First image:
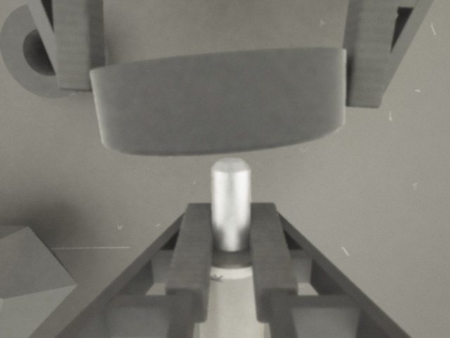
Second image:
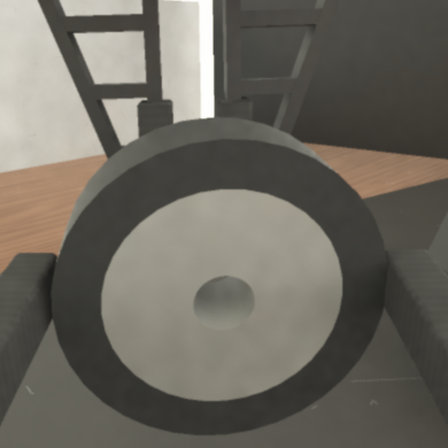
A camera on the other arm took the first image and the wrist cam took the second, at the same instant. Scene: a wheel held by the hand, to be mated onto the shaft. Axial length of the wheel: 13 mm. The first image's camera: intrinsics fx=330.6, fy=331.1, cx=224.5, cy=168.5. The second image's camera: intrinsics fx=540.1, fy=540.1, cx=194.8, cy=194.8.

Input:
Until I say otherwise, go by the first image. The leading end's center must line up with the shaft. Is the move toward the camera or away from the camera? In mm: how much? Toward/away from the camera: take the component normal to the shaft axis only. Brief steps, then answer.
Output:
The first image: leading end at (223, 131), shaft at (230, 160)
The second image: leading end at (211, 259), shaft at (200, 239)
Let g be the gap along the axis, d the offset away from the first image's camera, and s the offset to the right in the first image
s ≈ -1.5 mm
In the first image it looks 5.9 mm out along the axis: 0.98 g + 0.22 d = 5.9
In the second image it looks 3.3 mm out along the axis: 0.43 g + 0.9 d - 0.05 s = 3.3
Solving: g = 5.8 mm, d = 0.8 mm
So: 0.8 mm toward
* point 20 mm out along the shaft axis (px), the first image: (230, 58)
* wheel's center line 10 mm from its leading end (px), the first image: (219, 81)
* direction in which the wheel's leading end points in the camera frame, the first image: [0.08, 0.97, 0.25]
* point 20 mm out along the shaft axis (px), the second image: (207, 303)
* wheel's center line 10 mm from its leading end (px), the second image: (220, 291)
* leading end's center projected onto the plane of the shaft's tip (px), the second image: (209, 243)
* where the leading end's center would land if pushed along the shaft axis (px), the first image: (223, 159)
